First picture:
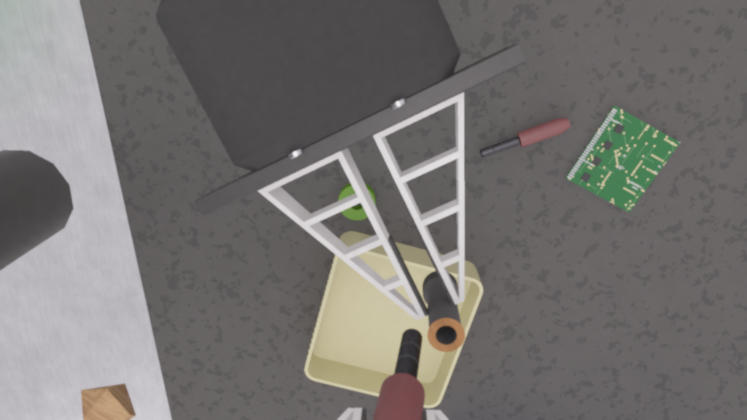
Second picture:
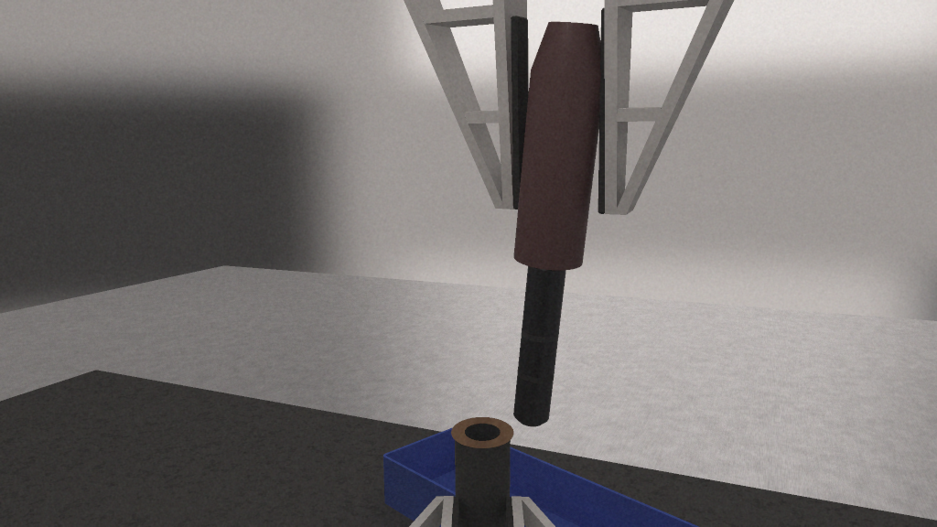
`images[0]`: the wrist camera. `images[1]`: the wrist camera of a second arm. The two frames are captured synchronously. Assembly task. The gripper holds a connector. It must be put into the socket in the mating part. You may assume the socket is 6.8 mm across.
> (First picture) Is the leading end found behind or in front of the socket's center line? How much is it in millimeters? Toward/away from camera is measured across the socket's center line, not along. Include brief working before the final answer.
The first picture: leading end at x=412, y=336, socket at x=446, y=335
The second picture: leading end at x=530, y=420, socket at x=482, y=432
Let g be the gap along the axis, d the offset away from the first picture's camera, and s the offset to the right in the first picture
s ≈ -10.5 mm
In the first picture it looks -0.7 mm out along the axis: 0.47 g + 0.88 d + 0.06 s = -0.7
In the second picture it looks 2.1 mm out along the axis: 0.88 g + 0.45 d + 0.17 s = 2.1
Solving: g = 6.1 mm, d = -3.4 mm
So: 3.4 mm in front

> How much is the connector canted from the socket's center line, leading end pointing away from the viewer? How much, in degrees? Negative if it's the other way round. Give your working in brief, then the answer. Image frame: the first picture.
Leading end at x=412, y=336
30 mm back along its center line: x=402, y=393
If it were straight, that would be at x=412, y=394
The difference has a component of 1.1 px toward the viewer
At about 3.48 px/mm, that's 1.1 / 3.48 = 0.3 mm
Its rear end leans asin(0.3 / 30) = 1° that way, so its leading end points away from the viewer
So: 1

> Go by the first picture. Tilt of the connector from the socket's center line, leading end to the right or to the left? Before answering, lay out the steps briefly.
Leading end at x=412, y=336
30 mm back along its center line: x=402, y=393
If it were straight, that would be at x=412, y=394
The difference has a component of 10.0 px to the left
At about 3.95 px/mm, that's 10.0 / 3.95 = 2.5 mm
Its rear end leans asin(2.5 / 30) = 5° that way, so its leading end points to the right
So: Right
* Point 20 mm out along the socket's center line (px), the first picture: x=450, y=369
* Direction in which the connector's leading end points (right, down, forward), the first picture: [0.15, -0.25, 0.96]
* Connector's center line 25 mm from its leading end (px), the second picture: x=544, y=288
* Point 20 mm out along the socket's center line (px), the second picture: x=482, y=333
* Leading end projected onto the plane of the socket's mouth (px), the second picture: x=530, y=451
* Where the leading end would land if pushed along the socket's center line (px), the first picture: x=412, y=326
